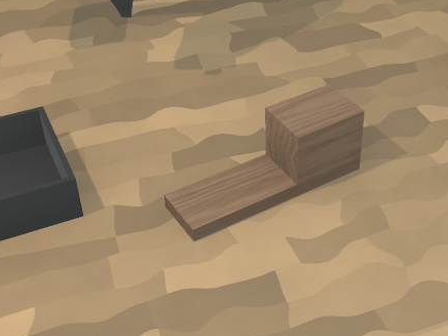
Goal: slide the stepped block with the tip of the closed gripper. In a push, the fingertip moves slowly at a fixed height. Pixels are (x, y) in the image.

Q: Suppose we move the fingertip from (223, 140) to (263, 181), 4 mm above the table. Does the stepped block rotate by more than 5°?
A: Yes.
